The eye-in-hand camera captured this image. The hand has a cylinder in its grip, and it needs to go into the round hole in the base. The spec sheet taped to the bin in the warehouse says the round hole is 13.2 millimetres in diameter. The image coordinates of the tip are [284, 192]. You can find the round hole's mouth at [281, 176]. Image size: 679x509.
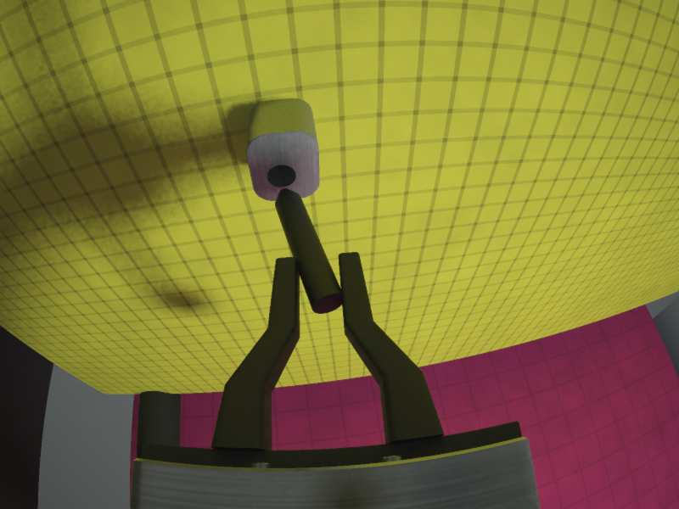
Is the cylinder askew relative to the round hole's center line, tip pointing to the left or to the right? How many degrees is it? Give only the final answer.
Left, 12 degrees
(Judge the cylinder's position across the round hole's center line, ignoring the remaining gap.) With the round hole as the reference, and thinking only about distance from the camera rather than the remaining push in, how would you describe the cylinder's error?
Further from the camera than the target
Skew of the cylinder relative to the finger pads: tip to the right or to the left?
Left
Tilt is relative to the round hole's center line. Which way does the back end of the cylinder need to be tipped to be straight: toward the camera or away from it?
The back end needs to be tipped away from the camera.
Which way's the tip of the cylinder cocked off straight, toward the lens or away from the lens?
Away
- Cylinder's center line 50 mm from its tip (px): [319, 280]
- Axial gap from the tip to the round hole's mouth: 7.2 mm
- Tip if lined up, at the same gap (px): [282, 186]
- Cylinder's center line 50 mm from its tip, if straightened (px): [290, 288]
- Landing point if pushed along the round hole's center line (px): [283, 181]
